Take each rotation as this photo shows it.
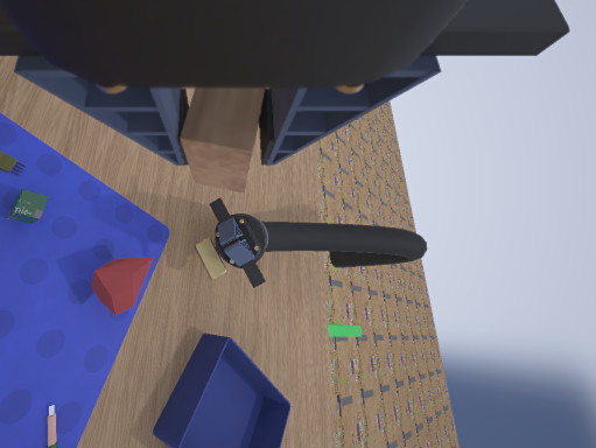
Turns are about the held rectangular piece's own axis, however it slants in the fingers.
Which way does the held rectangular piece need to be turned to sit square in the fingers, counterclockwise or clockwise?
Counterclockwise
